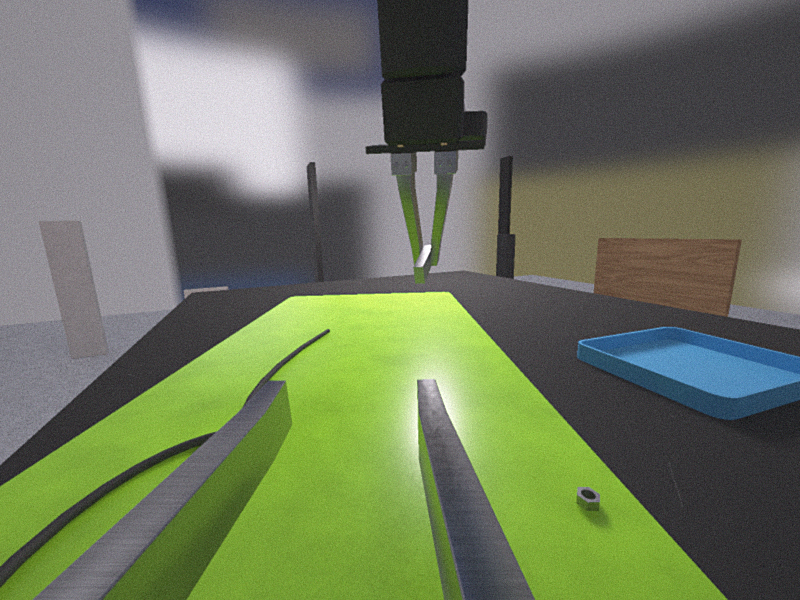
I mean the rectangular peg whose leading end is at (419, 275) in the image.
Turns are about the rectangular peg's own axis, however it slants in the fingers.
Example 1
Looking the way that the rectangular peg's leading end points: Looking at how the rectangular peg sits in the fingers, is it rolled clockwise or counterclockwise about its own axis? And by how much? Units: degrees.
Clockwise, 5.5°
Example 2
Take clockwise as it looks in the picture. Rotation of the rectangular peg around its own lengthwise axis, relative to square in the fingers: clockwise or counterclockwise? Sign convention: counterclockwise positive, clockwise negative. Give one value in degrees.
5.5
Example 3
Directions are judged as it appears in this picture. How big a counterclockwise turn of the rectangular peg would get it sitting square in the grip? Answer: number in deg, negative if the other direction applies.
-5.5
